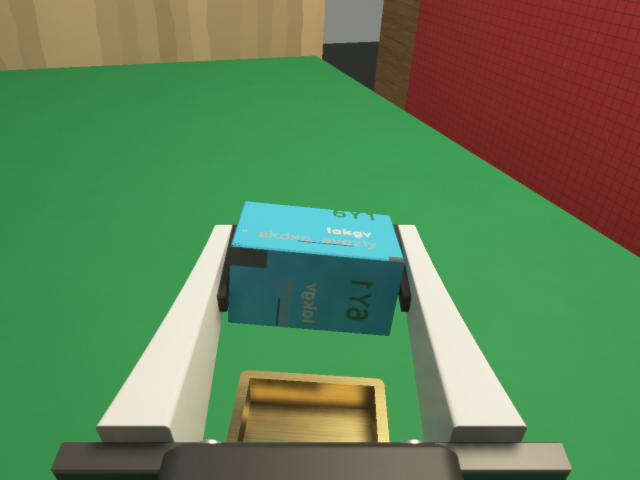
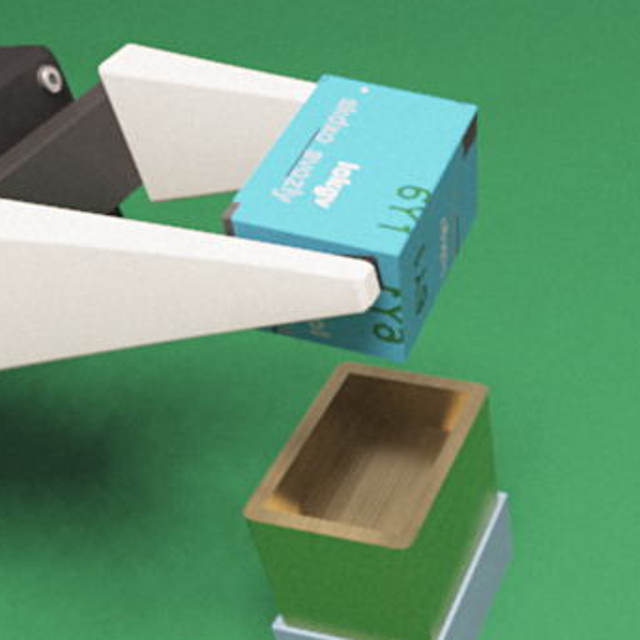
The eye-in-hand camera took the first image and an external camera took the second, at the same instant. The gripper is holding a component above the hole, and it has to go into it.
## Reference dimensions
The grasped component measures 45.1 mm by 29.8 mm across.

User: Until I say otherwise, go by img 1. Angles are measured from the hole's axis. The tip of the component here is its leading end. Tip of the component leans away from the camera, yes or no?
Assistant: No

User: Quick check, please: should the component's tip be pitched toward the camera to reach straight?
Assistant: No

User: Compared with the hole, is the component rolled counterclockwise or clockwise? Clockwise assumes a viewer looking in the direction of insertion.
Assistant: counterclockwise

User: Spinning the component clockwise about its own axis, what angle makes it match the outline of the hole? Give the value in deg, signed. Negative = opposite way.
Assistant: +2.3

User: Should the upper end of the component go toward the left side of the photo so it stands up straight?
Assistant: Yes

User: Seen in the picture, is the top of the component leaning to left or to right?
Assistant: right

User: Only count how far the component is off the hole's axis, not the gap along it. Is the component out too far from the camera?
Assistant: Yes

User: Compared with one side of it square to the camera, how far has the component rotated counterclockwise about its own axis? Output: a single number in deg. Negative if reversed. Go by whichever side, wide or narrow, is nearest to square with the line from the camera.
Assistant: +3.5

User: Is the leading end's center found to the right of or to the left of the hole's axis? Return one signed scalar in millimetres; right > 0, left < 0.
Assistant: -2

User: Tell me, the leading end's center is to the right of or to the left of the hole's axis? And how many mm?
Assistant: left, 2 mm
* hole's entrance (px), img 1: (309, 416)
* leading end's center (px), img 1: (309, 300)
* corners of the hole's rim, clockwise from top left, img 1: (249, 377), (374, 386), (379, 460), (235, 451)
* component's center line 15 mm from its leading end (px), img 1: (314, 257)
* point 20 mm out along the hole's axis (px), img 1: (312, 375)
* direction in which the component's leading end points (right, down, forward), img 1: [-0.11, 0.89, 0.44]
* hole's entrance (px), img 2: (372, 447)
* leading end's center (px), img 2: (367, 268)
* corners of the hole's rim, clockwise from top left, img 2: (349, 372), (471, 393), (398, 534), (262, 507)
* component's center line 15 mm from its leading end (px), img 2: (361, 202)
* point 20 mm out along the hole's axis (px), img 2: (356, 377)
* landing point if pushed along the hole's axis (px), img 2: (400, 444)
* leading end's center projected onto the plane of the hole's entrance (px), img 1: (303, 402)
